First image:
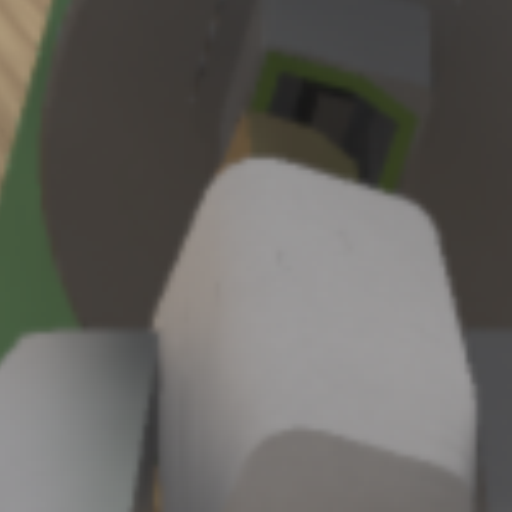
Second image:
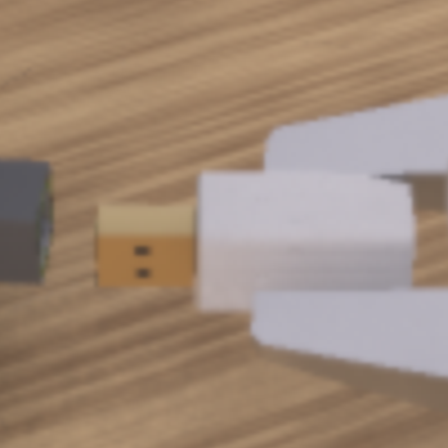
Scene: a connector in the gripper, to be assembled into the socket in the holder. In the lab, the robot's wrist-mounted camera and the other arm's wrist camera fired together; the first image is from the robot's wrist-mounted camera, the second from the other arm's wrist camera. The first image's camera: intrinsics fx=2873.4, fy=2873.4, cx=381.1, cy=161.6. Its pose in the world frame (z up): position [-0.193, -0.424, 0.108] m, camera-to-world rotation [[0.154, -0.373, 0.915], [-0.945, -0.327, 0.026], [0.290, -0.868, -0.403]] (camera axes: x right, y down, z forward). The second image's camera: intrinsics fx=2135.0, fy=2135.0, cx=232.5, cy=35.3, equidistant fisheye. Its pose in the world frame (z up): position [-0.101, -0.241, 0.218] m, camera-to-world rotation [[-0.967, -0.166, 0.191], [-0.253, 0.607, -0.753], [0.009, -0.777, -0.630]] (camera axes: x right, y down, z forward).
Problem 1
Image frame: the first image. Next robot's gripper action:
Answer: Tilt the connector's rear end 5 deg left, pivoting on its tip. Twist it 5 deg counterclockwise, as seen from its rear end. Shift the connector 2.5 mm right and 0.8 mm away from the camera. Then push it straight in.
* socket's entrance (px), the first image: (322, 149)
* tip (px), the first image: (279, 182)
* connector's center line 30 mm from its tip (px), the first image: (319, 462)
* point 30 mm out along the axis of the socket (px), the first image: (318, 395)
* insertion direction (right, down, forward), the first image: [-0.01, -0.42, 0.91]
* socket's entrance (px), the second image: (45, 223)
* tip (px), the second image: (96, 241)
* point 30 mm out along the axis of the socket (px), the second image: (292, 239)
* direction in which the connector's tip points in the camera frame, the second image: [-1.00, -0.01, -0.02]
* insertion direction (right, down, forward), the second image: [-1.00, -0.06, 0.06]
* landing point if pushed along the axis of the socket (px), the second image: (42, 237)
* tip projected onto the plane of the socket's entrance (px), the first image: (281, 136)
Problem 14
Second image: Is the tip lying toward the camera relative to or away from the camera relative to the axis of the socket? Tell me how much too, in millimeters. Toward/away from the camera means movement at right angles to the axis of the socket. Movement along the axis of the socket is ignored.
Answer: toward, 2.0 mm
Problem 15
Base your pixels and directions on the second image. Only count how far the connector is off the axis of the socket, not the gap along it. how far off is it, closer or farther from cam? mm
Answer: closer, 2.0 mm
